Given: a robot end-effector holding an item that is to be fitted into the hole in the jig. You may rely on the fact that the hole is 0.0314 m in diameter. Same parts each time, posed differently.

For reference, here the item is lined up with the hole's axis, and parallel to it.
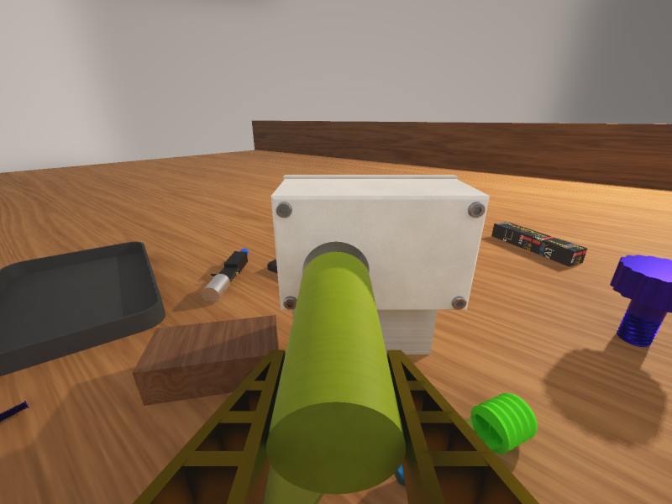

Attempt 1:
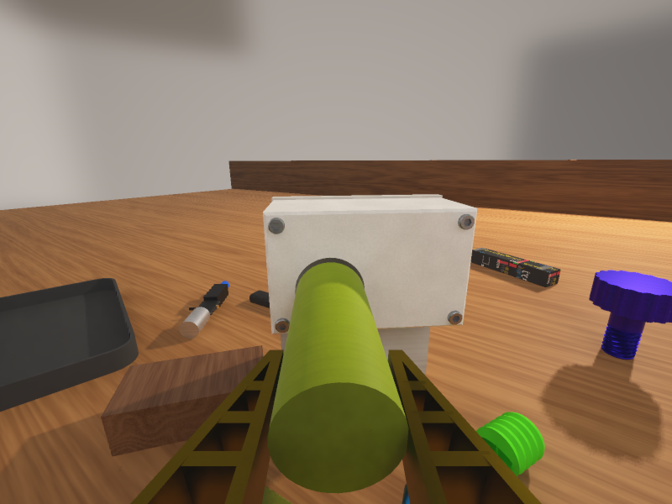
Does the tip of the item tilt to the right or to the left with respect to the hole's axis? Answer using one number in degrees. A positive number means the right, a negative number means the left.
2.2
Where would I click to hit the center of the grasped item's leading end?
[330, 294]
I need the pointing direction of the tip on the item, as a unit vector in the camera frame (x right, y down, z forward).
[-0.04, -0.29, 0.96]

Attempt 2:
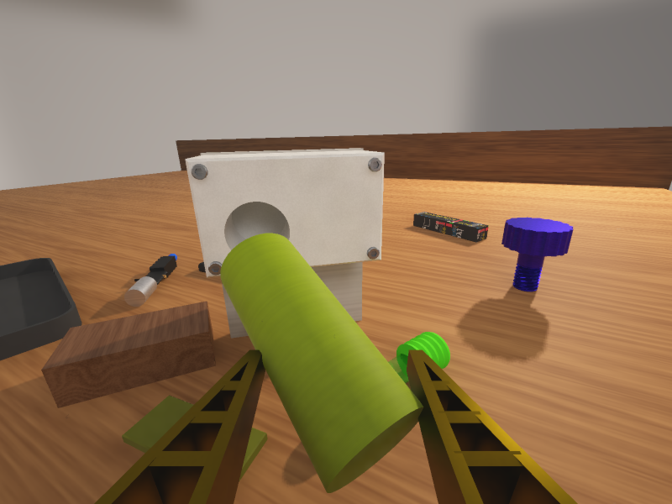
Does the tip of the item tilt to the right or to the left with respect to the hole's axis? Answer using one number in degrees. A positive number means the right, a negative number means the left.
-24.9
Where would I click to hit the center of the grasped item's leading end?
[259, 265]
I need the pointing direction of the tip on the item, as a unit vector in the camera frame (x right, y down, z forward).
[-0.54, -0.58, 0.61]

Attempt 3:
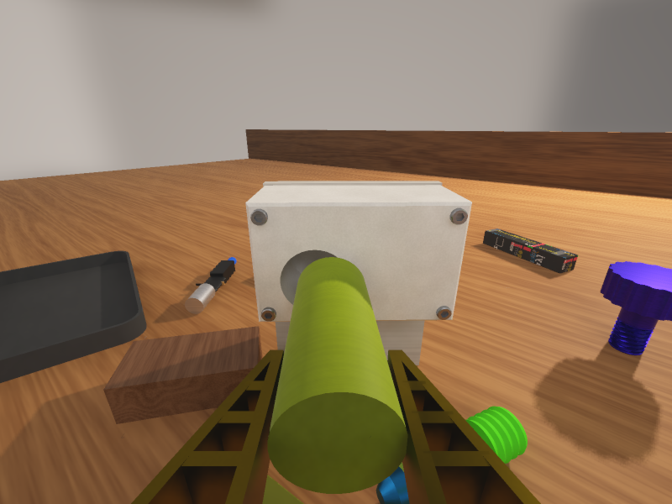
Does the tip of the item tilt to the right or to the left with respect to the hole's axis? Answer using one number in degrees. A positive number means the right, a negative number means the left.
-1.0
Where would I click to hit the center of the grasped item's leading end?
[331, 289]
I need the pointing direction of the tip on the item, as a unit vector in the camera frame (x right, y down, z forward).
[-0.03, -0.34, 0.94]

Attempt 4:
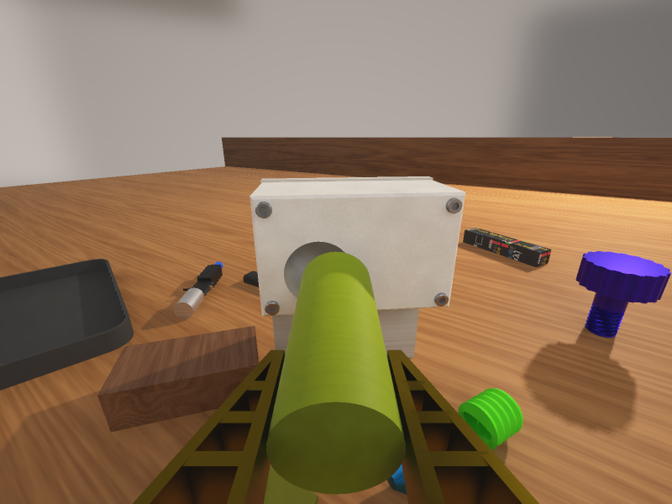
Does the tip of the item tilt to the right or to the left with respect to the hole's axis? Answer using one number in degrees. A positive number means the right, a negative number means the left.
5.5
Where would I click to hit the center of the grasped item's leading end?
[335, 283]
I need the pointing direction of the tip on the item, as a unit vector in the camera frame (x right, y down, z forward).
[0.00, -0.40, 0.92]

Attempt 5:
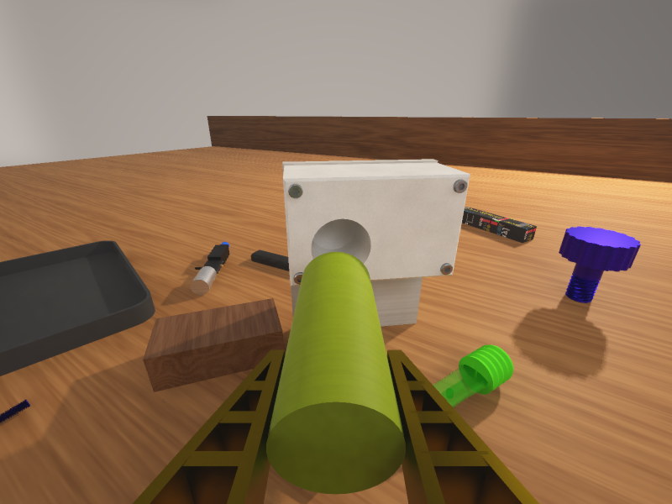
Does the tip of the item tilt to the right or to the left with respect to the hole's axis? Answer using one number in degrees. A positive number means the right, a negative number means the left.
7.2
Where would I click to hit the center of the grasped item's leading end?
[336, 283]
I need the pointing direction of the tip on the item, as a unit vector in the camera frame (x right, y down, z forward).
[0.00, -0.40, 0.92]

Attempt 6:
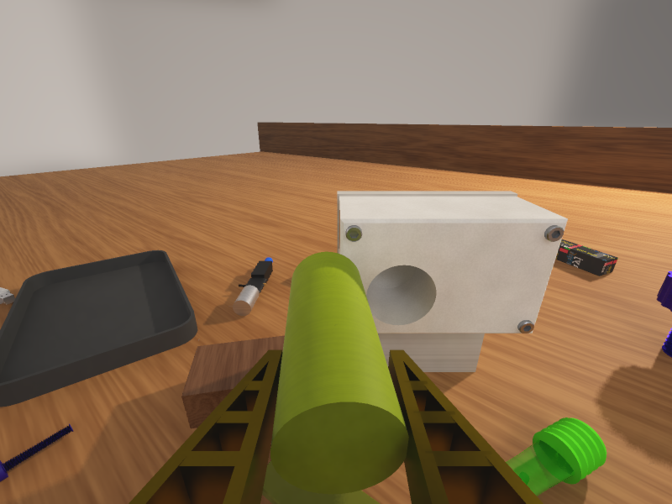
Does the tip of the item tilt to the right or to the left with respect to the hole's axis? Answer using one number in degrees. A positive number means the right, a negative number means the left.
-4.0
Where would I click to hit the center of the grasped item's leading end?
[326, 283]
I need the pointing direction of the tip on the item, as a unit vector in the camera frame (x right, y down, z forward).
[-0.07, -0.40, 0.91]

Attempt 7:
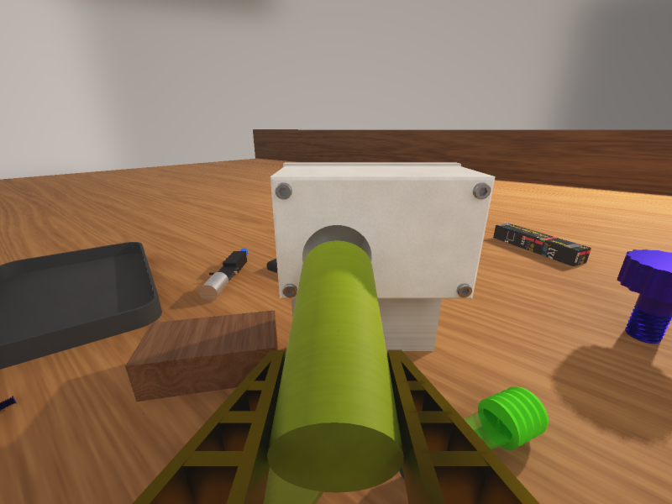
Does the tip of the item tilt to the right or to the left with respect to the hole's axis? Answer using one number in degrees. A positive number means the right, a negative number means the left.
0.6
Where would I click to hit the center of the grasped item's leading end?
[337, 271]
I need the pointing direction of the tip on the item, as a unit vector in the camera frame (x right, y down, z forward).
[0.01, -0.51, 0.86]
